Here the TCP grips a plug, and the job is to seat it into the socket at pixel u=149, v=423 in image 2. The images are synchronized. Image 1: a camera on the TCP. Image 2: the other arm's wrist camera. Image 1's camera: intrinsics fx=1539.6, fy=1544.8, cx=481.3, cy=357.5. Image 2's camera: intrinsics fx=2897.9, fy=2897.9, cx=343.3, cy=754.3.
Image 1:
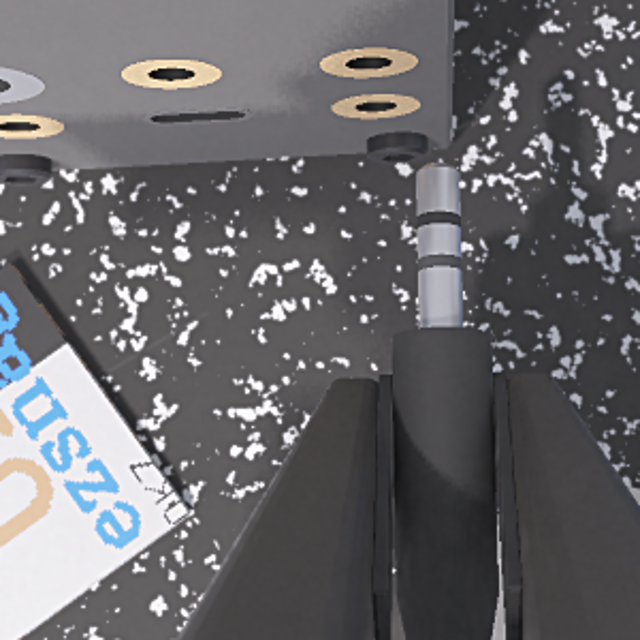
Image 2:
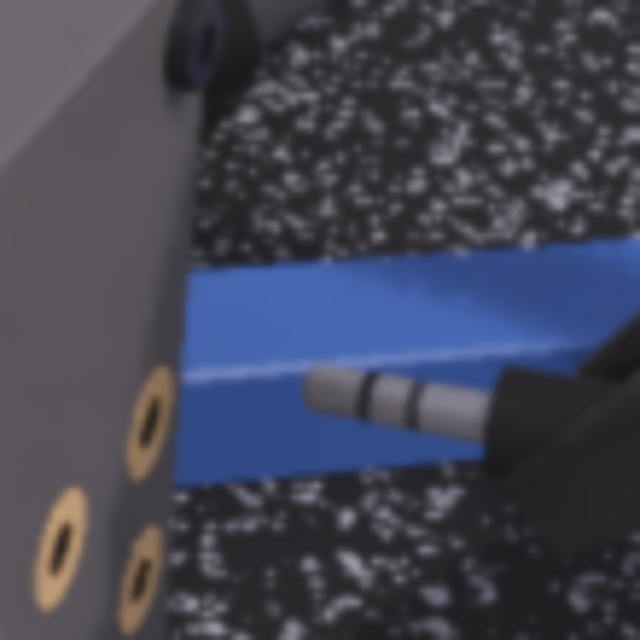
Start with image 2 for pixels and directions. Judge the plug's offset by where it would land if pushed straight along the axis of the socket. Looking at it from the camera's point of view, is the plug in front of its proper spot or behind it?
behind

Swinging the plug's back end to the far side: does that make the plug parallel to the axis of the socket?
yes

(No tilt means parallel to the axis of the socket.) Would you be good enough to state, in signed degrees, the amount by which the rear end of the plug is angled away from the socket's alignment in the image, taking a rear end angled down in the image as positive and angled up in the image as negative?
-4°

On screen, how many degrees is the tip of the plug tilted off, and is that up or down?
4°, down

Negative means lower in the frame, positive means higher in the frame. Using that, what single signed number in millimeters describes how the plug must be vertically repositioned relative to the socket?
-5.3 mm

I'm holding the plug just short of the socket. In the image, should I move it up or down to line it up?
down
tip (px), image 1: [437, 167]
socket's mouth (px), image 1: [368, 63]
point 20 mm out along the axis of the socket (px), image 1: [382, 302]
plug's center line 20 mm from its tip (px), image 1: [443, 413]
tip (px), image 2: [308, 386]
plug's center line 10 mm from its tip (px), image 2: [444, 411]
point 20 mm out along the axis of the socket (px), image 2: [422, 495]
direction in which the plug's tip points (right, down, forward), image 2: [-0.94, -0.21, 0.28]
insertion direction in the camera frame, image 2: [-0.95, -0.27, 0.18]
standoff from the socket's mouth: 9.8 mm
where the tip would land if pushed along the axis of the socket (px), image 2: [177, 352]
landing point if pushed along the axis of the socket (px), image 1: [430, 49]

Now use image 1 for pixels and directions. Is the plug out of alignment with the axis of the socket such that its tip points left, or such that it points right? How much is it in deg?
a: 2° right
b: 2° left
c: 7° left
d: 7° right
a

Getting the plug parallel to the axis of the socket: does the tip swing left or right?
left
